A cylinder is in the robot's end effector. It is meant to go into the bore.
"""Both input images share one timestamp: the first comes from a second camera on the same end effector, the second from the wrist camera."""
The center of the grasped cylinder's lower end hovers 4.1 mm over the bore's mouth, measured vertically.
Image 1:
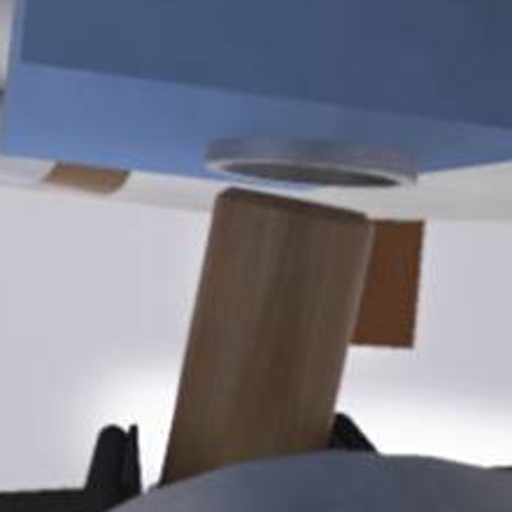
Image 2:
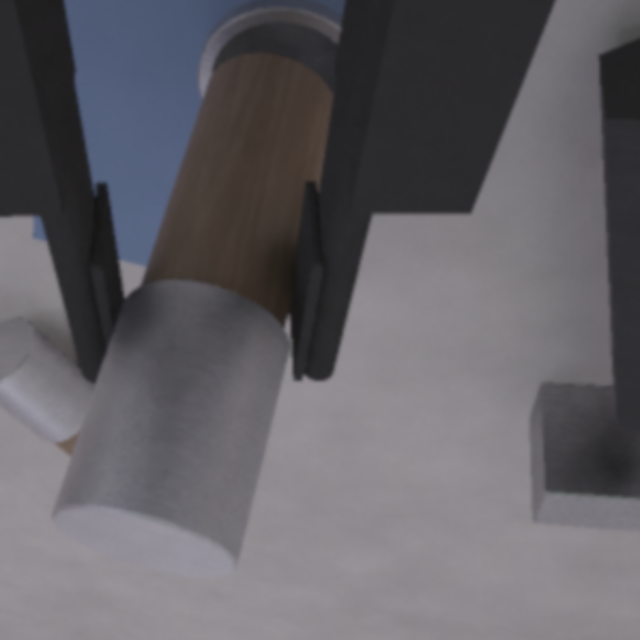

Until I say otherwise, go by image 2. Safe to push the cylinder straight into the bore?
No. Swing the cylinder's rear end 5° right and 7° closer to the camera, pivoting on its tip. Move the cylinder 2 mm right. Then slide it straight in.

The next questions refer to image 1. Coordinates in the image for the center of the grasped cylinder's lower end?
x=296, y=199

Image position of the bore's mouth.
x=308, y=176

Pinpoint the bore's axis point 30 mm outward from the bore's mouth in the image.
x=291, y=352

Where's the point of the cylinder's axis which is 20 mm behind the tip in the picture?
x=272, y=313

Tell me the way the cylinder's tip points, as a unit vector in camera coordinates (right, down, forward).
[0.19, -0.98, -0.06]

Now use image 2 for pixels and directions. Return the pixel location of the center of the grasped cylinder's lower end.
x=272, y=99

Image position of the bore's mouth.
x=283, y=87

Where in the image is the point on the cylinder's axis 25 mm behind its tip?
x=244, y=196

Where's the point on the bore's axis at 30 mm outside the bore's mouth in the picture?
x=265, y=193

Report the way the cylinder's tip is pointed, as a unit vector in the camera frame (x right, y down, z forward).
[0.24, -0.88, 0.40]

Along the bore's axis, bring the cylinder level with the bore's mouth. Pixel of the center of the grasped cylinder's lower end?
x=275, y=86

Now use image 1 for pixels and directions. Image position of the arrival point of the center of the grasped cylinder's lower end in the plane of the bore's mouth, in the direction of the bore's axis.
x=298, y=175
